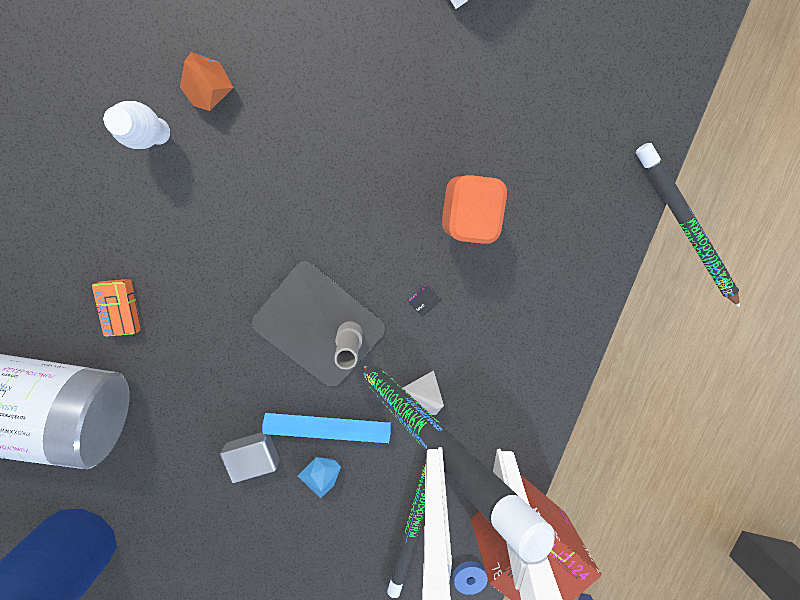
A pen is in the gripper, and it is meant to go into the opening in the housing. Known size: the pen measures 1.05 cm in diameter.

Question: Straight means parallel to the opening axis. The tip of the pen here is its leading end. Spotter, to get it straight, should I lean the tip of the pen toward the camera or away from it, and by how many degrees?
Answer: Toward the camera, 6°
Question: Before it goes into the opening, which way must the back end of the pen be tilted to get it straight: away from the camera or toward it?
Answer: The back end must be tilted 6° away from the camera.
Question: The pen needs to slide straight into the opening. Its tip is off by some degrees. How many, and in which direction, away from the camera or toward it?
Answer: 6 degrees, away from the camera.
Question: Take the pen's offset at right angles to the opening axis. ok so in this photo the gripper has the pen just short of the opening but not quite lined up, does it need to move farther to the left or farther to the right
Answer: farther to the left
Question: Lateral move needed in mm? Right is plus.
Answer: -11.3 mm
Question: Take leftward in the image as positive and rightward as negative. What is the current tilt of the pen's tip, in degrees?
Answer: 18°
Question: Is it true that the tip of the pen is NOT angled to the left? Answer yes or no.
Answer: no
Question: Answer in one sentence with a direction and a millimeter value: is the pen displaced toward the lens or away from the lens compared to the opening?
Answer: It is displaced 12.5 mm toward the lens.
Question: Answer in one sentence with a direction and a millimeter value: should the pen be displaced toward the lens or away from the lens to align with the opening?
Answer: It should be displaced 12.5 mm away from the lens.
